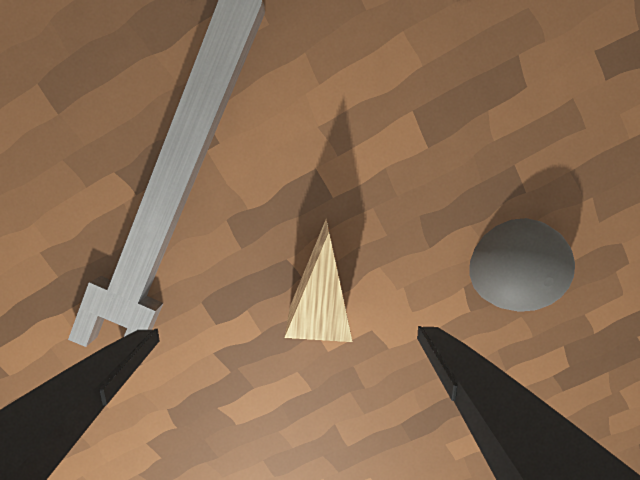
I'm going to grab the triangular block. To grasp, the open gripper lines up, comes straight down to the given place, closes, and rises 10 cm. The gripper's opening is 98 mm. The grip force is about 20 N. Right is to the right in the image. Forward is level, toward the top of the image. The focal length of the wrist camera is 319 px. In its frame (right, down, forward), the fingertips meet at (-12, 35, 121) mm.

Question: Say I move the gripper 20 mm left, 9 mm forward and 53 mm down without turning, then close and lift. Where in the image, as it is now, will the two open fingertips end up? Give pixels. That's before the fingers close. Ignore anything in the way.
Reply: (165, 264) and (349, 263)

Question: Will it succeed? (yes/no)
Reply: yes

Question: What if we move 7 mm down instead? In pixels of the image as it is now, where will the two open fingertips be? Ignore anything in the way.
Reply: (167, 324) and (411, 322)

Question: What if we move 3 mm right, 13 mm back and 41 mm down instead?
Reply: (205, 314) and (395, 312)
